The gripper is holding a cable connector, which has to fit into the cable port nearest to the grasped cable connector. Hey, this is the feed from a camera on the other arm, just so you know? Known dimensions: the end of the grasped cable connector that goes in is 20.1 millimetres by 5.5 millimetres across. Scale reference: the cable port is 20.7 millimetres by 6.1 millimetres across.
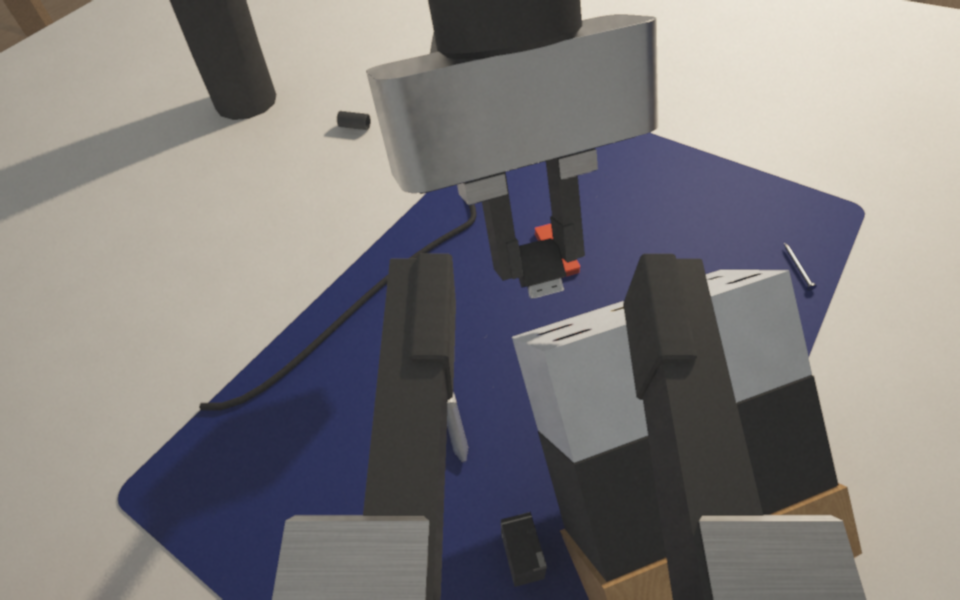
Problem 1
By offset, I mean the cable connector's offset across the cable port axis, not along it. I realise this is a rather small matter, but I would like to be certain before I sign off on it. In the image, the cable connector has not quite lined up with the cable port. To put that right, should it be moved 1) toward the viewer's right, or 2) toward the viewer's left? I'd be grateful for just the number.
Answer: 2
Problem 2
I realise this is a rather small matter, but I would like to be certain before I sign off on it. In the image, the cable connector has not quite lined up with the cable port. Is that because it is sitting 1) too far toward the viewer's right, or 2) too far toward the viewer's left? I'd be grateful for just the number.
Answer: 1
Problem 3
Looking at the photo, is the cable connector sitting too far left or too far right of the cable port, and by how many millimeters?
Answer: Too far right, 0.9 mm
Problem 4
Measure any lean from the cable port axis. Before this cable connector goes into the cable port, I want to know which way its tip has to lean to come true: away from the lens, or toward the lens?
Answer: Away from the lens
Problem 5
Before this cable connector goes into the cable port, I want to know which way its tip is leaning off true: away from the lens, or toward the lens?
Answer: Toward the lens
